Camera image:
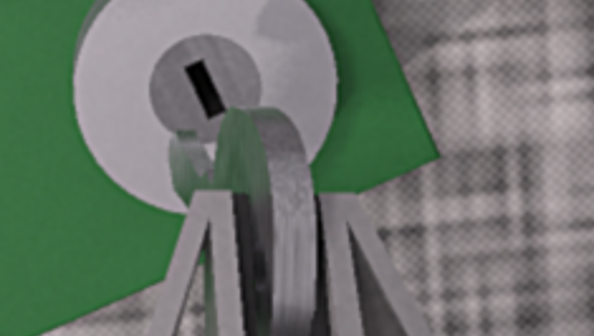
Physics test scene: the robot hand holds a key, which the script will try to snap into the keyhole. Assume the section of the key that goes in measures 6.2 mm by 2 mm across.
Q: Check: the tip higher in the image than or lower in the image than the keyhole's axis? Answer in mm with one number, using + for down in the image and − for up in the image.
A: +1.9
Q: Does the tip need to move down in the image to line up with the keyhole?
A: no
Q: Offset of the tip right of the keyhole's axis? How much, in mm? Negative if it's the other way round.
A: -4.2
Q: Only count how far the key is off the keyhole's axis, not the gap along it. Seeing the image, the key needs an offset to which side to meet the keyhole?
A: The right
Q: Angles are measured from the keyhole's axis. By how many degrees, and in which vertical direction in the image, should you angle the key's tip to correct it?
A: 3° up
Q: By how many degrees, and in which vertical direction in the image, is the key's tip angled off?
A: 3° down
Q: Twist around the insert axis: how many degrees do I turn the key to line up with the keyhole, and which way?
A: 26°, counterclockwise
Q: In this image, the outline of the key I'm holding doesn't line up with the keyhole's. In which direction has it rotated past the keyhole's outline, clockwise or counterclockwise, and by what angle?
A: Clockwise, 26°.
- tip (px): (178, 151)
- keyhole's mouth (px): (205, 89)
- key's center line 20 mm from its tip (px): (223, 203)
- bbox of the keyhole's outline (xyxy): [183, 58, 227, 120]
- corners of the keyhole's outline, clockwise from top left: (183, 67), (202, 58), (227, 111), (208, 120)
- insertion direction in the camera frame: [0.02, -0.19, 0.98]
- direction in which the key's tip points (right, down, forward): [-0.10, -0.14, 0.99]
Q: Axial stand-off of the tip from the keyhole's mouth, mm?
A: Hard to tell from nearly end-on: roughly 15 to 33 mm. A look from the side would help.
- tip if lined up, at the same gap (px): (222, 132)
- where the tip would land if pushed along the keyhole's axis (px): (166, 106)
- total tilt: 7 degrees
